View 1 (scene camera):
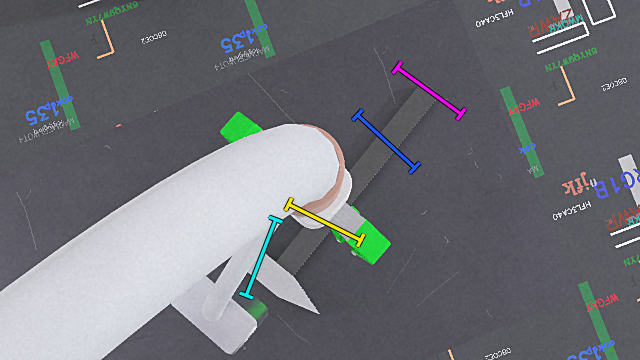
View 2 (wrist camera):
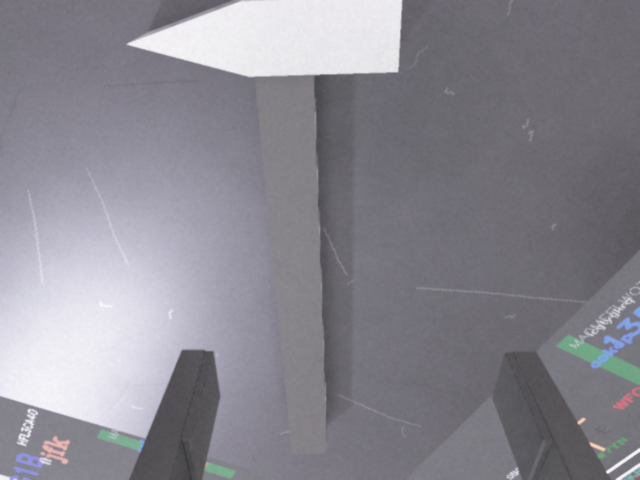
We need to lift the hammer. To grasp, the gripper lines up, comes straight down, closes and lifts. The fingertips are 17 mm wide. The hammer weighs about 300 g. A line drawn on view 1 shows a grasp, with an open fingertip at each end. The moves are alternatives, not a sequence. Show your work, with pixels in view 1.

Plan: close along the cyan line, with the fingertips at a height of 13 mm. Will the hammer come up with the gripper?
Open fingertips: (246, 295) and (275, 219)
Way in: clear.
The fingers overlap it by 9 mm from their tips.
Width at the pads: 28 mm
Once gripped, the pads press on it head-on.
Weight: about 300 g
Center of mass: (285, 263), 24 mm horizontally from the middle of where it's gripped
The pads can hold that.
Answer: Yes.

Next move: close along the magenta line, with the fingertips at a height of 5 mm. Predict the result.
Open fingertips: (397, 67) and (461, 114)
Way in: clear.
The fingers overlap it by 12 mm from their tips.
Width at the pads: 19 mm
Once gripped, the pads press on it head-on.
Weight: about 300 g
Center of mass: (285, 263), 201 mm horizontally from the middle of where it's gripped
That's more twist than the pads can resist.
Answer: It swings in the fingers, since they grip too far from its center of mass.
